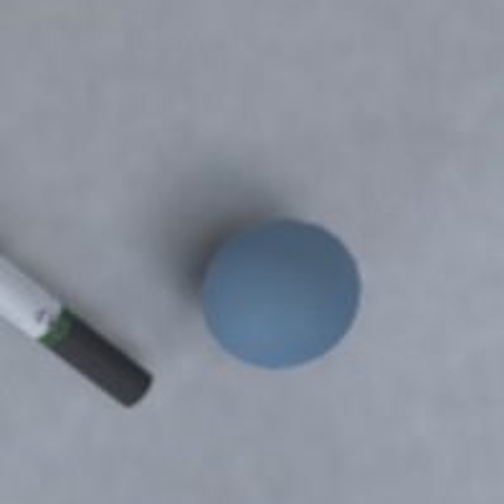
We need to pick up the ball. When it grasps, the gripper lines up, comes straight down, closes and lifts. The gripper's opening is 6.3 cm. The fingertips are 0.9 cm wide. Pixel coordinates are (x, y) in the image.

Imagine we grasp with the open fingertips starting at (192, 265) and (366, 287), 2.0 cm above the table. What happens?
It's held firmly, and lifts cleanly.
